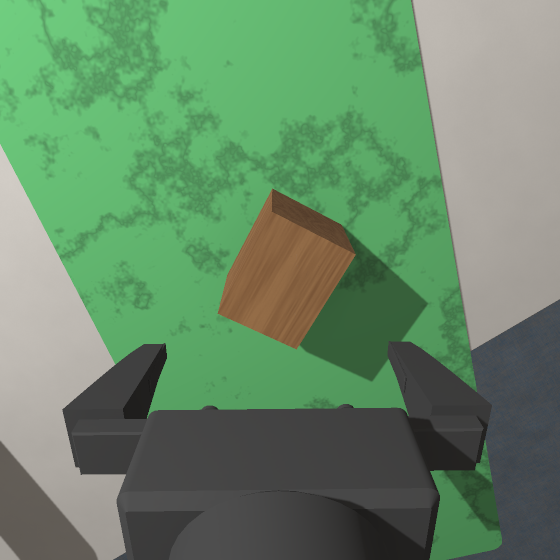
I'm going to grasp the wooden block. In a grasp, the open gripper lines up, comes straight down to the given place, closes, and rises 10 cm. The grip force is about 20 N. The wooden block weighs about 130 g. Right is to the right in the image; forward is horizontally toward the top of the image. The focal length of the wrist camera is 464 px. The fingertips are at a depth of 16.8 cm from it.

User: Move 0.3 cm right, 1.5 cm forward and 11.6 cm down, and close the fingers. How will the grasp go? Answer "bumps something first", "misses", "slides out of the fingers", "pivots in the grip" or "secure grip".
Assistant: slides out of the fingers

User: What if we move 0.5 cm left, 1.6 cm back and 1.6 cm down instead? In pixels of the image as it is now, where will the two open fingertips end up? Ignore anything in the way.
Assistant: [165, 364] and [362, 362]

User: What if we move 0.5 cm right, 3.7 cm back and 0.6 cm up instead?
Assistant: [185, 443] and [395, 441]

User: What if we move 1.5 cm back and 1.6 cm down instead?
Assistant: [178, 360] and [375, 358]

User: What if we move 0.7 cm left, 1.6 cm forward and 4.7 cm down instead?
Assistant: [171, 263] and [352, 261]

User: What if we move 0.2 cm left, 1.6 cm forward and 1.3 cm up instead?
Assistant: [146, 329] and [394, 327]

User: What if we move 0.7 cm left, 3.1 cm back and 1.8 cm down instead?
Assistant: [166, 392] and [356, 390]

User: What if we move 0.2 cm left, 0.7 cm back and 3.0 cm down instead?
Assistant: [178, 327] and [365, 325]
